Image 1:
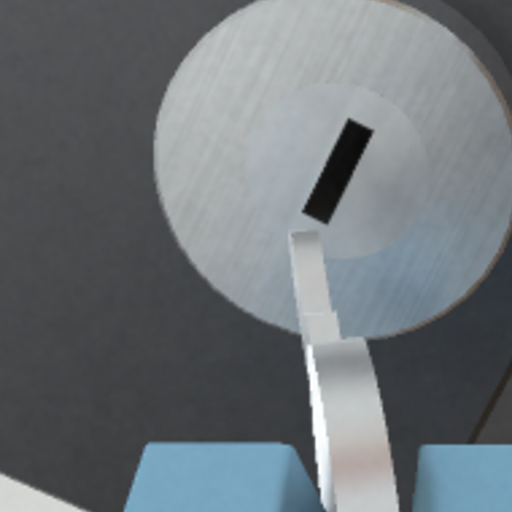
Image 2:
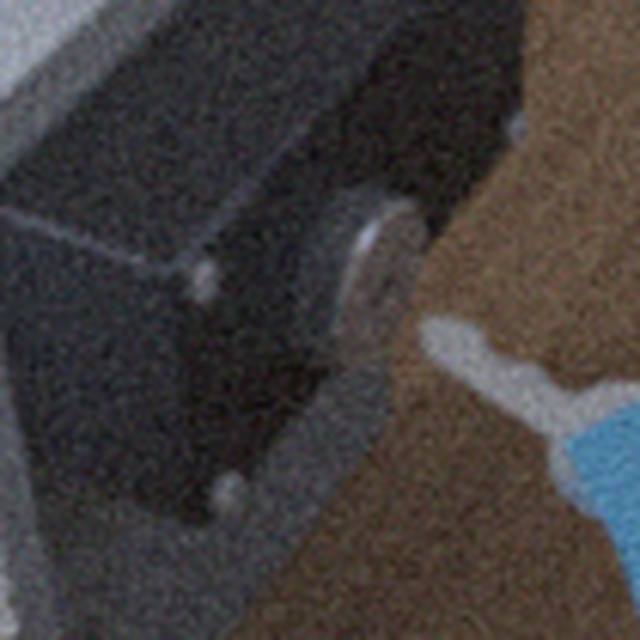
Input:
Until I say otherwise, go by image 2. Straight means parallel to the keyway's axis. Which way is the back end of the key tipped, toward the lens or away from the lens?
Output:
Away from the lens
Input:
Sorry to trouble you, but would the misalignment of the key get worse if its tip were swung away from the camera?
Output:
No
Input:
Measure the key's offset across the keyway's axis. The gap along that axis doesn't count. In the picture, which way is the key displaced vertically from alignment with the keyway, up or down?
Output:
Down
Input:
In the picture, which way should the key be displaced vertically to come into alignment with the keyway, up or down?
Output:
Up
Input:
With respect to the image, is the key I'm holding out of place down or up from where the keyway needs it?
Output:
down
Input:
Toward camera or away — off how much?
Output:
1.8 mm toward the camera.
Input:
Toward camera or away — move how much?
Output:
1.8 mm away from the camera.
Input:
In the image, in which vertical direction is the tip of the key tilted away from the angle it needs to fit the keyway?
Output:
Up
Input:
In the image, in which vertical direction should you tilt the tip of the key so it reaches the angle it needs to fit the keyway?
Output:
Down
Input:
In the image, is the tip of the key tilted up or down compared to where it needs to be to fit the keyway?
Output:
up
